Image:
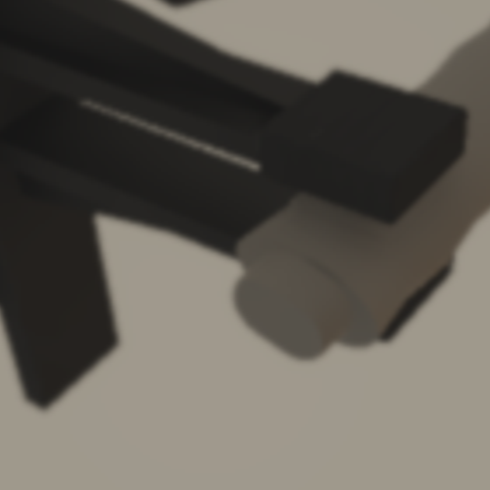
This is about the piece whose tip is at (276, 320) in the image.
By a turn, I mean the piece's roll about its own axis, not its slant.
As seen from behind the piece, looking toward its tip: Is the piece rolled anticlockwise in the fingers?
Yes

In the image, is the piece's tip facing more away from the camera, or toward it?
Toward

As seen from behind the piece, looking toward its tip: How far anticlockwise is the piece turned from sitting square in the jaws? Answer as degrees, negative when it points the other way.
15
